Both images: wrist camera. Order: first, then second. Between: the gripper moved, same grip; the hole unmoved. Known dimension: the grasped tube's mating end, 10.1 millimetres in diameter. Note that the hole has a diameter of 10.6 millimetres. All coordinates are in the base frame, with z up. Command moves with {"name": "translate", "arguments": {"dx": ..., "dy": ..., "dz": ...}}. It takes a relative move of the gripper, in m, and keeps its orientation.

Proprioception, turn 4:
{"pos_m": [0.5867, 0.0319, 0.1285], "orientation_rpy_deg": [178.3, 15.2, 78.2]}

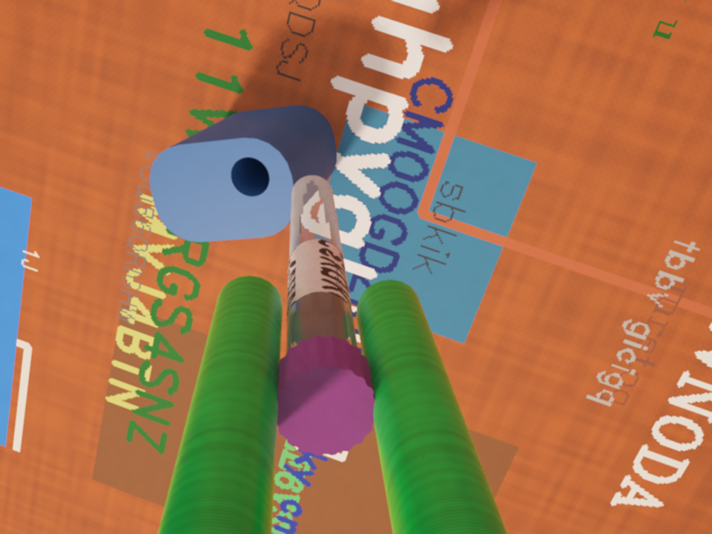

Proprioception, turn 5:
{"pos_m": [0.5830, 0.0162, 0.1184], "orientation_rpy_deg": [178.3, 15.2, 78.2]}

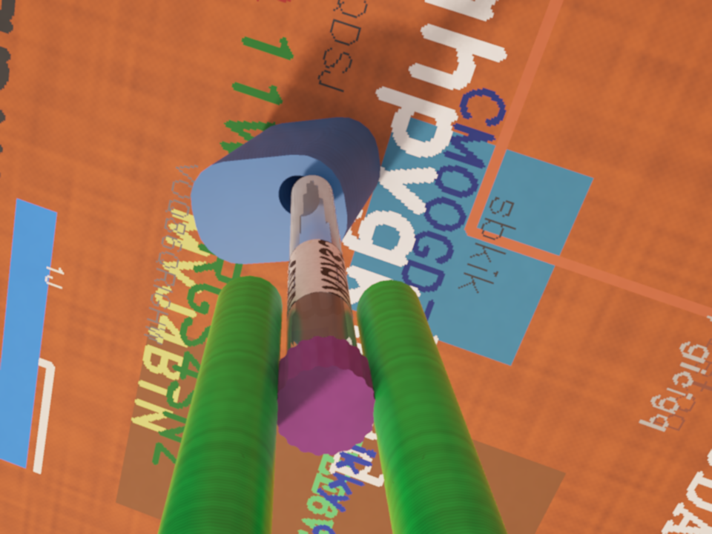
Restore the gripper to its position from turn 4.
{"name": "translate", "arguments": {"dx": 0.0037, "dy": 0.0157, "dz": 0.0101}}
